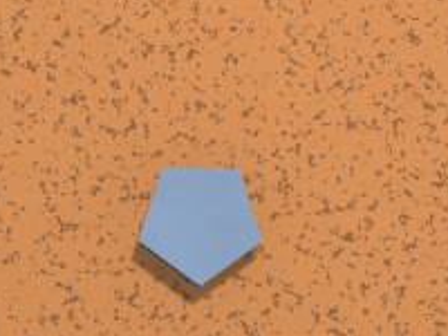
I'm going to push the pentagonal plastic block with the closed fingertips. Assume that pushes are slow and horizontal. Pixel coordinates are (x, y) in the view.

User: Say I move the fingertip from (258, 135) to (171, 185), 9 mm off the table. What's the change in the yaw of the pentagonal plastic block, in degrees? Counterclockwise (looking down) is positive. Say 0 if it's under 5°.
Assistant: 43

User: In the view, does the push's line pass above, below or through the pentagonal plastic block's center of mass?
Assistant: Above it

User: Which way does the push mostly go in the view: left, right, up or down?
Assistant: left
